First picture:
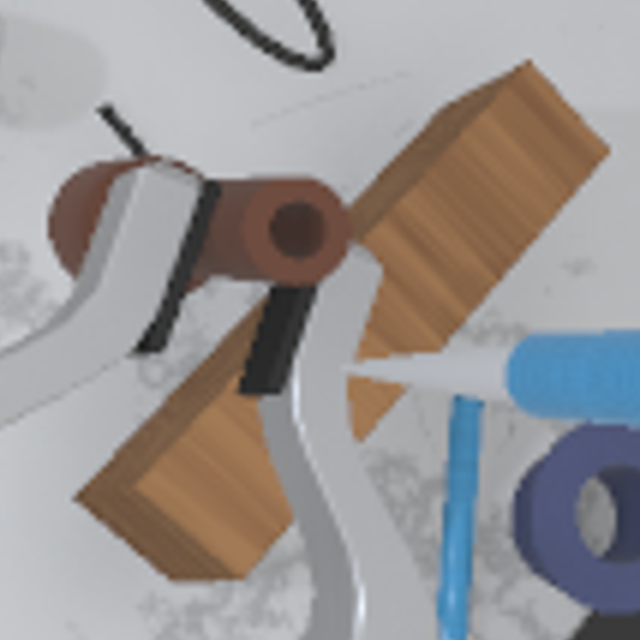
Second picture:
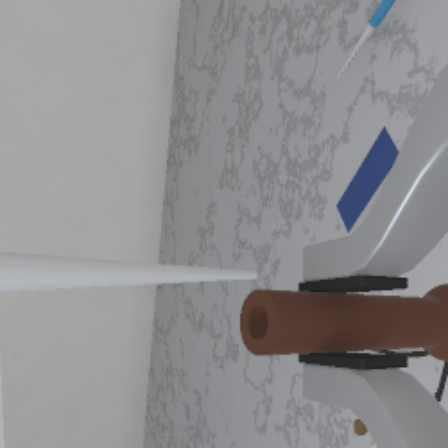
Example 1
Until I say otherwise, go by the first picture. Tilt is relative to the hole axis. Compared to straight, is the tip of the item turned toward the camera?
No
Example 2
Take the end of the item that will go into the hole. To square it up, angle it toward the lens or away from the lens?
Toward the lens
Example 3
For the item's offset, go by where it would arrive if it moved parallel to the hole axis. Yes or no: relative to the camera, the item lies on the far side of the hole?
Yes
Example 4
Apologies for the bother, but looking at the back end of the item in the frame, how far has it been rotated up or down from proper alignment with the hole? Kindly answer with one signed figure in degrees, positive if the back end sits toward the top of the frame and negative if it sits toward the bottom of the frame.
+3°
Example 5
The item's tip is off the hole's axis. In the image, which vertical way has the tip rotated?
Down
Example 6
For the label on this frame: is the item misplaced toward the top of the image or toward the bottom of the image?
Bottom
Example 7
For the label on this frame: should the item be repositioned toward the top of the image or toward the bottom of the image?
Top
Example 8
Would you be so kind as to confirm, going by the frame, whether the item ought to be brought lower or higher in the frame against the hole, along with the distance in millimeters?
Higher, 15.7 mm
